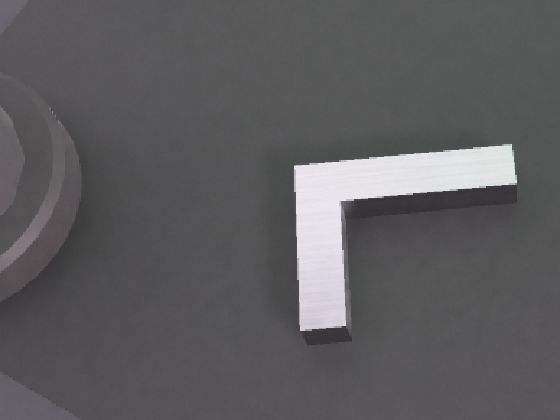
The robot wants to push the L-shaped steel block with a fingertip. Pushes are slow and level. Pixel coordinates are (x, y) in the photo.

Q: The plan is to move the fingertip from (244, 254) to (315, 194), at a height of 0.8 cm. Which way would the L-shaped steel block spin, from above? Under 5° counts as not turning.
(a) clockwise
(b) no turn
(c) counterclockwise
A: a
